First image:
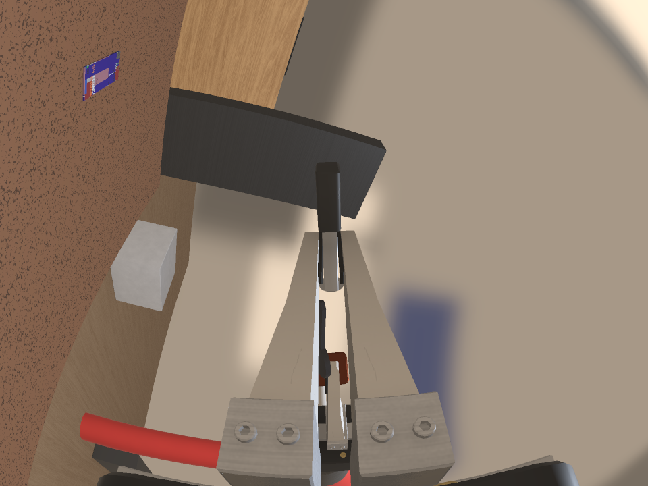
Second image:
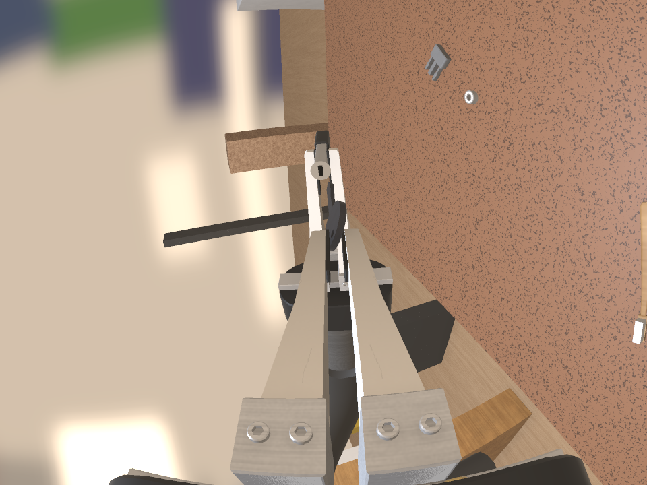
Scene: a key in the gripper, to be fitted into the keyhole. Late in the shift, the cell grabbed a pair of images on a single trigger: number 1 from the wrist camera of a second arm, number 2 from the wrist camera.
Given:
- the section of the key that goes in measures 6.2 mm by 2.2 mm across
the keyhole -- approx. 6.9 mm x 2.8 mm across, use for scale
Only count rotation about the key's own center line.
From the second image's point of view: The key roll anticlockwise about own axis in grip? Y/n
no
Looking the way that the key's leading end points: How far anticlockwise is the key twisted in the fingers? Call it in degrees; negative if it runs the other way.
-22
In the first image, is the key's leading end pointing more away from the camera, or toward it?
toward
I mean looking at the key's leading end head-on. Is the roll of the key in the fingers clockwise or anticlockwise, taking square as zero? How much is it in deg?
22 degrees anticlockwise
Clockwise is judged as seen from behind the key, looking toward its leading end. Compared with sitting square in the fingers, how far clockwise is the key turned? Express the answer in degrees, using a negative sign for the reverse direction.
22
